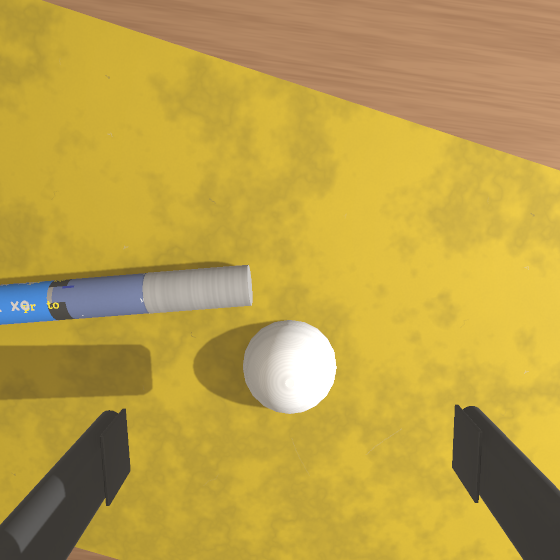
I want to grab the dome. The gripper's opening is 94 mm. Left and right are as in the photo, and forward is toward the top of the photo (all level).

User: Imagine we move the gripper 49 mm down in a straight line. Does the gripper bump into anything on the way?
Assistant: No
